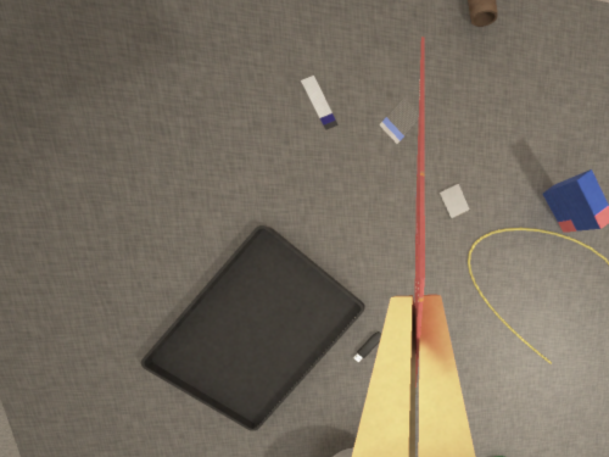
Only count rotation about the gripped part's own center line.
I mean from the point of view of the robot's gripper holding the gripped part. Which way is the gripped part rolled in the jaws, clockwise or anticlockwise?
Clockwise

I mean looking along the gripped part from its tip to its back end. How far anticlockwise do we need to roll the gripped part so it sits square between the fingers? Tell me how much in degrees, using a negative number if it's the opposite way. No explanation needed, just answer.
-8

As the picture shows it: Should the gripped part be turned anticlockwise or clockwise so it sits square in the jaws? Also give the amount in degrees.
Anticlockwise, 8°

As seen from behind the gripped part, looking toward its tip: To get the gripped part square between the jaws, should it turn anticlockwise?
Yes
